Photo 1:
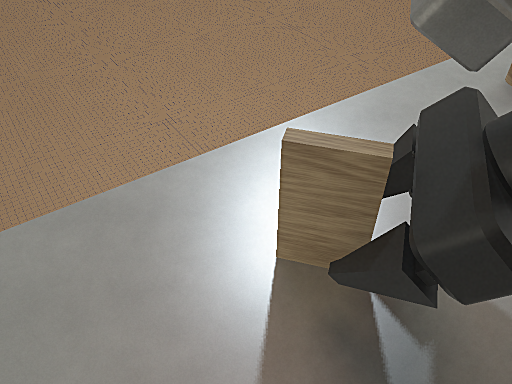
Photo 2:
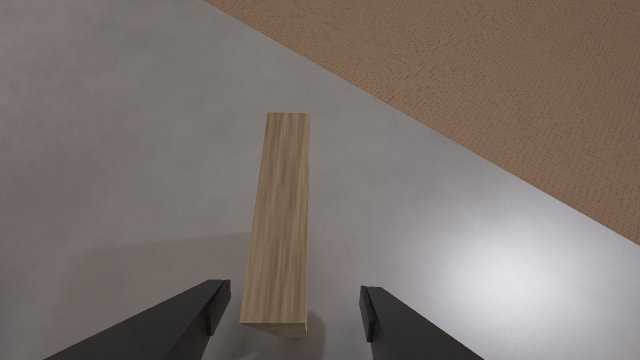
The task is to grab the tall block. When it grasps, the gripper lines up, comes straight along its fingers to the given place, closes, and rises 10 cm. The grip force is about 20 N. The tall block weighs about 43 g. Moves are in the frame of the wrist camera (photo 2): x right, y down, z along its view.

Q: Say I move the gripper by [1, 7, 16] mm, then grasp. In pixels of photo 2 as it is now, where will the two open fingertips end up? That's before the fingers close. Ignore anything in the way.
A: [244, 289] and [357, 295]

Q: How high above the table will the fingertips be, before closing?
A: 10 mm

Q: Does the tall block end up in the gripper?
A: Yes
